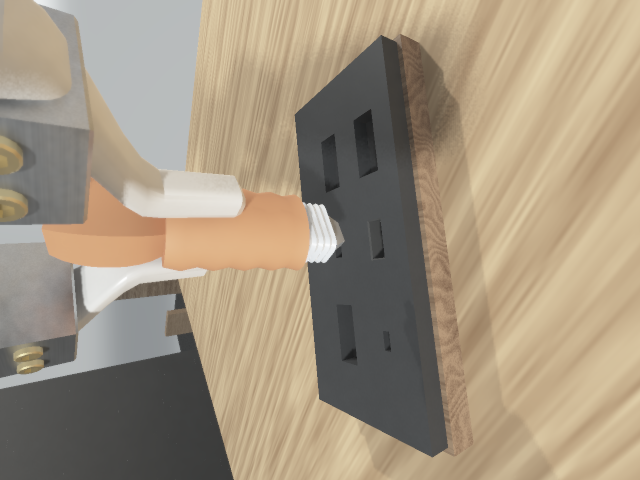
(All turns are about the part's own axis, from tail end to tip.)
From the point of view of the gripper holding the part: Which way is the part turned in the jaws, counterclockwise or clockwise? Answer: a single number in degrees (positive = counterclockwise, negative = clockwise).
0
